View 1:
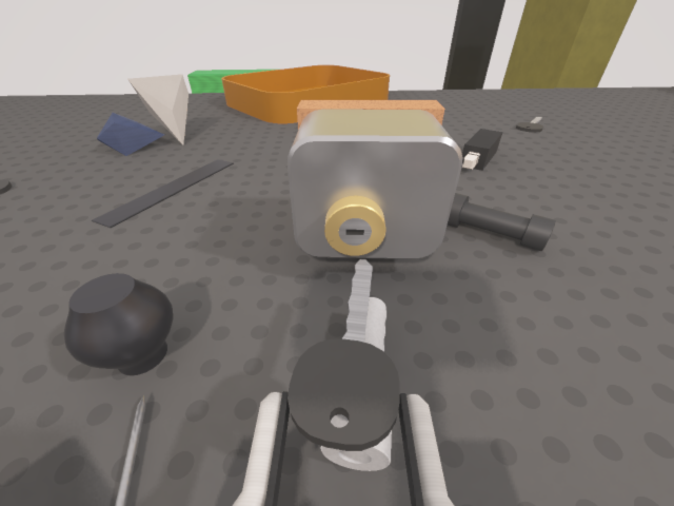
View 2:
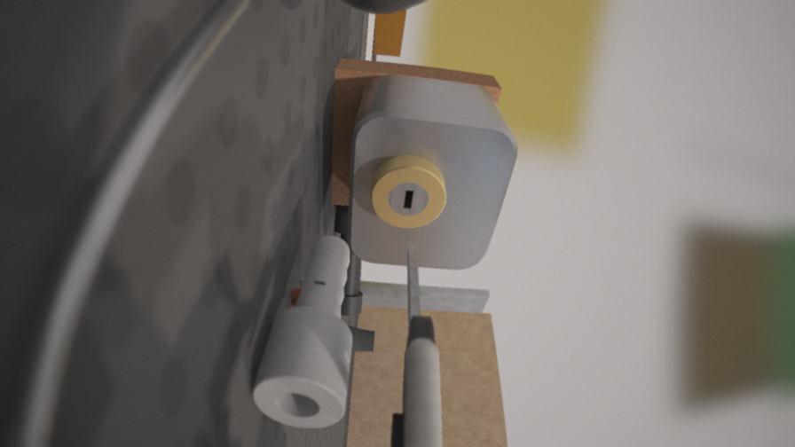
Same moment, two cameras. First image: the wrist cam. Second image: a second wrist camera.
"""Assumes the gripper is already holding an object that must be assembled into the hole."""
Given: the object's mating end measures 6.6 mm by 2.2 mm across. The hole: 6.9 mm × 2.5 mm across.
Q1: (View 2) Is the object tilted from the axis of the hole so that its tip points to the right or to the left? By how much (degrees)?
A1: 0.6 degrees left
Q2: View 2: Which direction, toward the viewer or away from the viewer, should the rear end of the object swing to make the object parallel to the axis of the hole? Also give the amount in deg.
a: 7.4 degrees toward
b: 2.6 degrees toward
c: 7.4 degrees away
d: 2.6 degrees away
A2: c
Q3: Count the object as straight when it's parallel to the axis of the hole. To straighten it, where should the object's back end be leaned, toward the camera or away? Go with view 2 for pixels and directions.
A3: It should be leaned away from the camera.
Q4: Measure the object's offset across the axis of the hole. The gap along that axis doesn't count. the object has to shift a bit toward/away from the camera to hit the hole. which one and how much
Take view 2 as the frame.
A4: toward, 2 mm
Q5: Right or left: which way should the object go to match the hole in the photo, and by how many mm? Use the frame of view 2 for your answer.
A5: Left, 1 mm
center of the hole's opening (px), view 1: (355, 232)
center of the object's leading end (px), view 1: (362, 262)
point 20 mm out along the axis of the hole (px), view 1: (356, 265)
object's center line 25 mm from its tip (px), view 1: (354, 320)
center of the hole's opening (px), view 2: (408, 199)
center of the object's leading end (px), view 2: (411, 247)
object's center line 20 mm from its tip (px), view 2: (413, 295)
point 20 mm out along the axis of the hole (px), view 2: (409, 242)
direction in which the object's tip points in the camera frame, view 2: [0.01, -0.52, 0.86]
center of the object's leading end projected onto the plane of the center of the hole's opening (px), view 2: (410, 205)
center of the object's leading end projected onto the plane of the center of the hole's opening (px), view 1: (361, 230)
